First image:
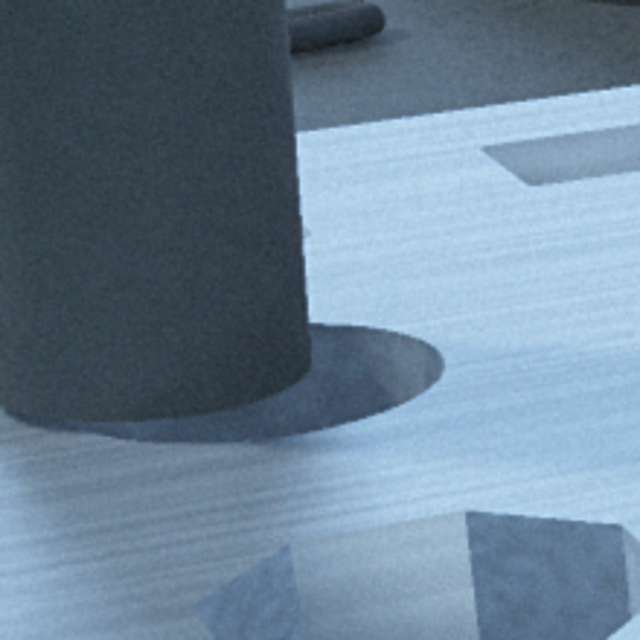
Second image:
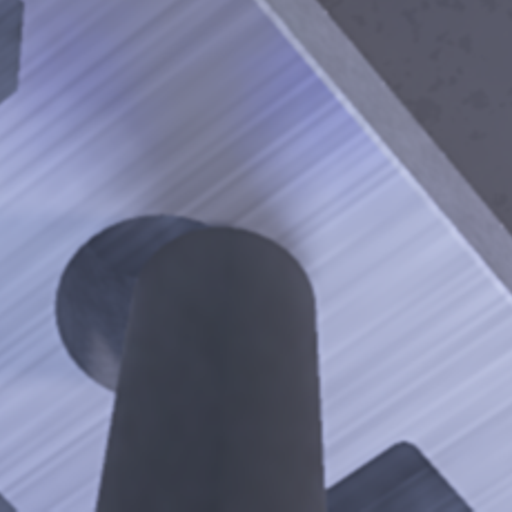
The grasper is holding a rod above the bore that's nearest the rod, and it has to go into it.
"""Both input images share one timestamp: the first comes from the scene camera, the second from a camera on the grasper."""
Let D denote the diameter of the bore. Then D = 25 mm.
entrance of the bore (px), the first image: (251, 380)
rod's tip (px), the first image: (143, 368)
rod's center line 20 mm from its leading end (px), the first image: (116, 68)
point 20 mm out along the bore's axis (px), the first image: (210, 80)
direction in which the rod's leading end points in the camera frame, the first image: [-0.03, 0.92, 0.40]
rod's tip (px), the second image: (223, 309)
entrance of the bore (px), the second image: (161, 310)
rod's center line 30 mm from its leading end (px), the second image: (213, 469)
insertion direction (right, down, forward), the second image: [0.01, -0.31, 0.95]
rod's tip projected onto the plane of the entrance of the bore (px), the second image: (223, 306)
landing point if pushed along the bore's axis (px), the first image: (145, 379)

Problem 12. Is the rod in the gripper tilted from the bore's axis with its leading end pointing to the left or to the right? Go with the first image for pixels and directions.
left

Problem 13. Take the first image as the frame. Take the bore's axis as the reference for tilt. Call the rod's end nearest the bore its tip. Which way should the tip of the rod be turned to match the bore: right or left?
Right

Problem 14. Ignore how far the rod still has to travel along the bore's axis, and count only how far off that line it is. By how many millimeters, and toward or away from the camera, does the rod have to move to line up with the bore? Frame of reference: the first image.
3.0 mm toward the camera.

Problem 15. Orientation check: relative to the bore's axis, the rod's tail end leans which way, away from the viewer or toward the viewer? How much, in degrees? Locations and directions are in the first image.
toward, 1.1°

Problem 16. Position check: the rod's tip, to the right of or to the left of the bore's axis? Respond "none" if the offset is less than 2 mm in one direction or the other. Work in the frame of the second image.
right

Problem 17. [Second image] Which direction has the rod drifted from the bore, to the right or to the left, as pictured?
It has drifted to the right.
